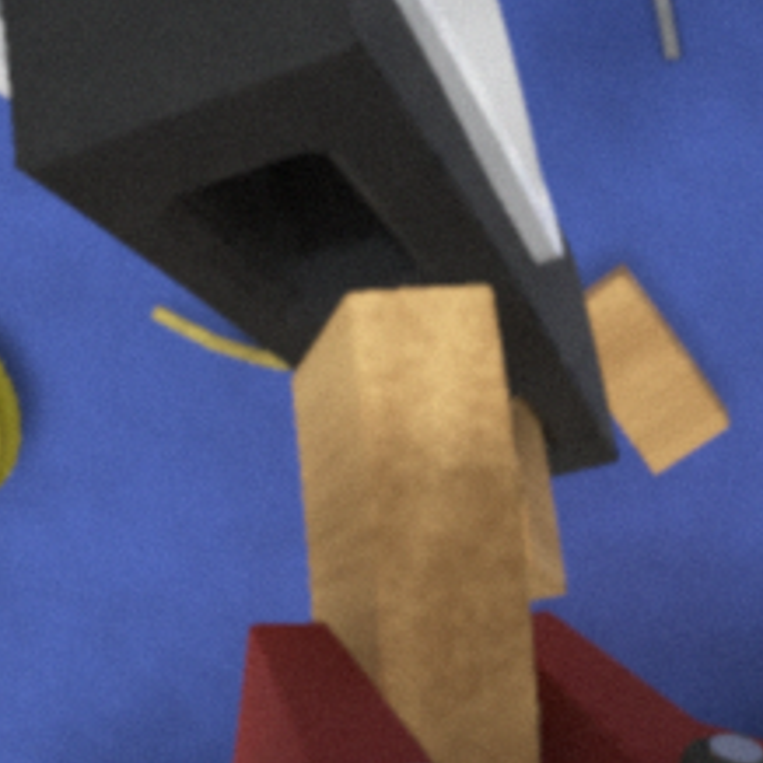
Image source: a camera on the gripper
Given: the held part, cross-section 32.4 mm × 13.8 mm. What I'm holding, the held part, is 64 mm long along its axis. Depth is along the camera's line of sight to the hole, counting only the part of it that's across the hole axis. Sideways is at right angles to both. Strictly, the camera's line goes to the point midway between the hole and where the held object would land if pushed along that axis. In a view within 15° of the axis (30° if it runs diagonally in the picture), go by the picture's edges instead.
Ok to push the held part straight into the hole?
Not yet. Tilt the held part's rear end 2.2 deg right and 7.3 deg towards the camera, pivoting on its tip. Twist it 30.5 deg counterclockwise, as seen from its rear end. Shift the held part 0.0061 m left and 0.0063 m away from the camera. Then slide it straight in.

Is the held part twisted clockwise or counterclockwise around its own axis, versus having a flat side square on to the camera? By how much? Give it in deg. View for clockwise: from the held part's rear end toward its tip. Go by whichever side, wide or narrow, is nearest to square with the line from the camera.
clockwise, 15.0 deg
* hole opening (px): (308, 249)
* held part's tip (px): (381, 337)
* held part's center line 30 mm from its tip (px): (411, 643)
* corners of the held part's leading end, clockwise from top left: (346, 291), (494, 283), (407, 372), (289, 380)
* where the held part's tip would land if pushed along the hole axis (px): (358, 213)
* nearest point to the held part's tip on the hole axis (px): (327, 368)
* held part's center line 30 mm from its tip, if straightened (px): (424, 639)
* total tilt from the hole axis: 7.6 deg
